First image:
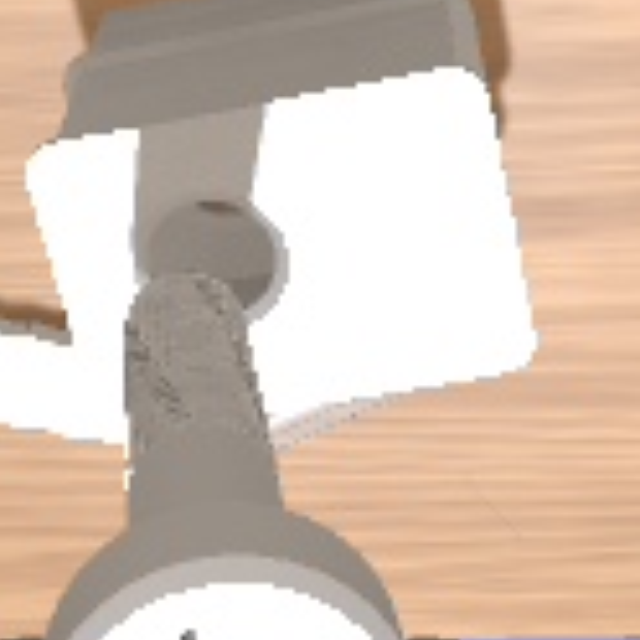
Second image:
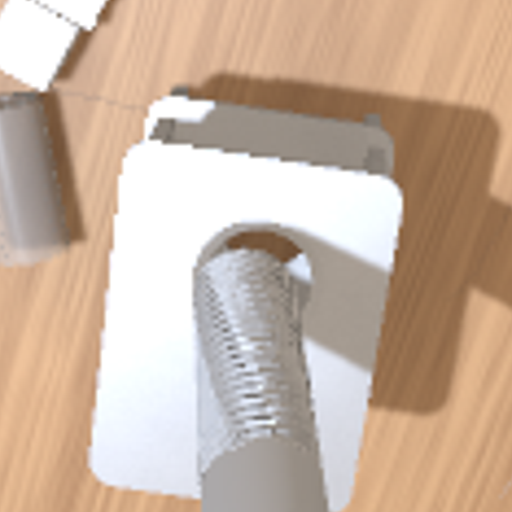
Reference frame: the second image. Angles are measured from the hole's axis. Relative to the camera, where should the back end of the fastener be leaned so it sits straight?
Toward the camera
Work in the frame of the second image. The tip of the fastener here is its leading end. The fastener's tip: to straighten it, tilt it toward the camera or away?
Away, by 9°.
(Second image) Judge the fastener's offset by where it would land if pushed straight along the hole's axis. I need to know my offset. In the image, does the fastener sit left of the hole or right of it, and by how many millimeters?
Left of it, 2.0 mm
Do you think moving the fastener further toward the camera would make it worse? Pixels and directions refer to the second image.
Yes
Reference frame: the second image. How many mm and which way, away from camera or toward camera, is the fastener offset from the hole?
3.0 mm toward the camera.
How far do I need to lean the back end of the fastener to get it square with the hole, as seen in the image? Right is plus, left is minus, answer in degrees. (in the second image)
-7°
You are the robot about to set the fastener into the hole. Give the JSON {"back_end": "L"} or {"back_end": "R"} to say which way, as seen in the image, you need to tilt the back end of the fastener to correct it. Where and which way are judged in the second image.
{"back_end": "L"}
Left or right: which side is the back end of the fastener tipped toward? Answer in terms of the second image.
Right
